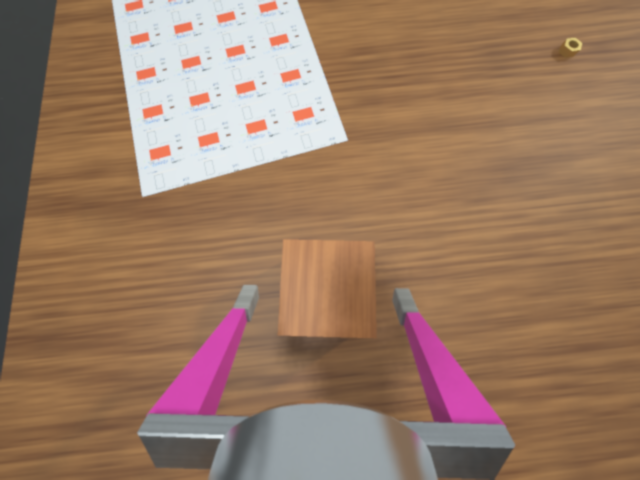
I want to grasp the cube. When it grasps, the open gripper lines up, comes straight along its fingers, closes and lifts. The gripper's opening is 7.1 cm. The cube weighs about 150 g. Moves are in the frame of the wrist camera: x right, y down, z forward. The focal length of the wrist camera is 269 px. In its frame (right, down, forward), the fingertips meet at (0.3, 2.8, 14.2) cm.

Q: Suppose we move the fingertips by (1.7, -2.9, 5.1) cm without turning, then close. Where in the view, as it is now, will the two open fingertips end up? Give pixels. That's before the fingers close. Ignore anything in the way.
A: (298, 238) and (397, 239)

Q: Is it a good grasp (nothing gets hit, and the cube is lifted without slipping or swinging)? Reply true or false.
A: false
